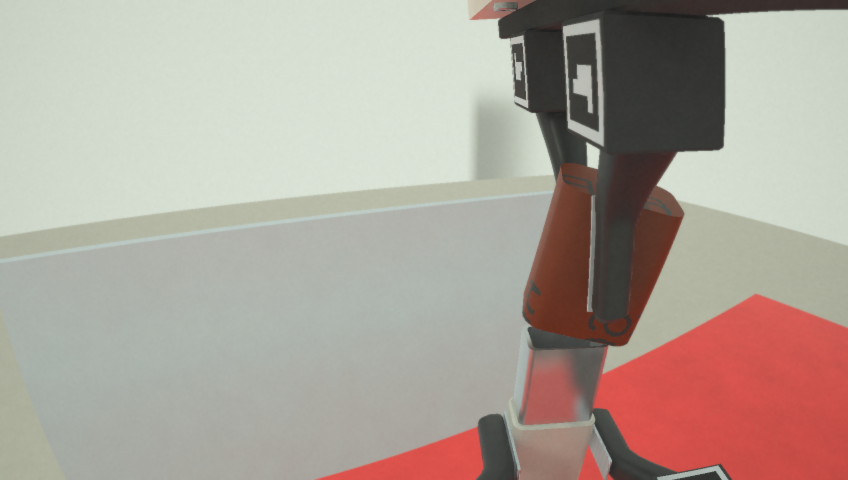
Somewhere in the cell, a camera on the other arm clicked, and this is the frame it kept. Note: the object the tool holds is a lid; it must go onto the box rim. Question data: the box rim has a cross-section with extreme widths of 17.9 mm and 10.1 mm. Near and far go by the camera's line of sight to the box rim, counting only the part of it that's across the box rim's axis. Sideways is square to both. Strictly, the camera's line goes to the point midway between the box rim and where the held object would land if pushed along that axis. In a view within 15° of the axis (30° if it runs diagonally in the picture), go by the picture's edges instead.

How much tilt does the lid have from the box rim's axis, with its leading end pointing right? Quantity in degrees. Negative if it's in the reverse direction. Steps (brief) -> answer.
Leading end at (575, 316)
10 mm back along its center line: (590, 277)
If it were straight, that would be at (582, 273)
The difference has a component of 9.0 px right
At about 4.85 px/mm, that's 9.0 / 4.85 = 1.9 mm
Its tail end leans asin(1.9 / 10) = 11° that way, so its leading end points left
So: -11

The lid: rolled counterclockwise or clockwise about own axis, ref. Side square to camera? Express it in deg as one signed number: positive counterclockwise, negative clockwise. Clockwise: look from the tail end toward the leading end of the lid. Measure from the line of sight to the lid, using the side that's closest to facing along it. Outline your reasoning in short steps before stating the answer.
Across its leading end, its midline runs from (522, 303) to (626, 327)
Square to the camera, that would run from (525, 295) to (626, 336)
So it's rolled about 15° counterclockwise
So: 15

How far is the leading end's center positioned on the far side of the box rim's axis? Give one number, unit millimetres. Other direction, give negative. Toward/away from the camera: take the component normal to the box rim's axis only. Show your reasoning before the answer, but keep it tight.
Leading end at (575, 316), box rim at (565, 336)
Gap along the axis ≈ 4.9 mm
Pushed straight on, it lands at (572, 335)
Its miss has a component of 1.5 px to the far side
Scale that way ≈ 2.41 px/mm
Offset = 1.5 / 2.41 = 0.6 mm
So: 0.6

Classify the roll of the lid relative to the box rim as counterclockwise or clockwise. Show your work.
Across its leading end, its midline runs from (522, 303) to (626, 327)
Matched to the box rim, that would run from (523, 310) to (624, 320)
So it's rolled about 12° clockwise
So: clockwise

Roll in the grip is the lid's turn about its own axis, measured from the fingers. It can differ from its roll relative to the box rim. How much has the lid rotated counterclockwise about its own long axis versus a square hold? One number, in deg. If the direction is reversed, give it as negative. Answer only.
-12

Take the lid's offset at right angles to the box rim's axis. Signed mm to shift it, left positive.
1.6 mm

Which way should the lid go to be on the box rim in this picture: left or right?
left
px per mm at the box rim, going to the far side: 2.4
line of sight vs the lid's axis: 57°
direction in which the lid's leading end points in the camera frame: [-0.15, 0.86, 0.48]
